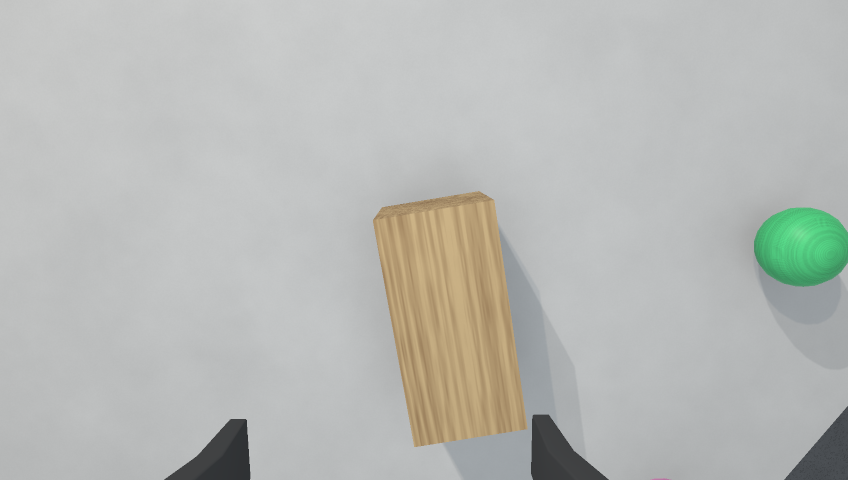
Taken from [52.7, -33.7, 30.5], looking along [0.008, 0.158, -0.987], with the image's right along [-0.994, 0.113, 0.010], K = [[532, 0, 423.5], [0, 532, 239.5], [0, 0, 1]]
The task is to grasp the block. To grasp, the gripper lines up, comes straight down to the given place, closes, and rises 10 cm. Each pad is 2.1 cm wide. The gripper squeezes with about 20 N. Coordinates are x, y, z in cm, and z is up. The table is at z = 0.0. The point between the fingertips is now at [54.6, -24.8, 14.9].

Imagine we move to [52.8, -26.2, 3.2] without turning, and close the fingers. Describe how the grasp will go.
It's held firmly, and lifts cleanly.

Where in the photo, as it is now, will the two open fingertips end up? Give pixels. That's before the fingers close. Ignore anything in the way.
[347, 298] and [516, 296]
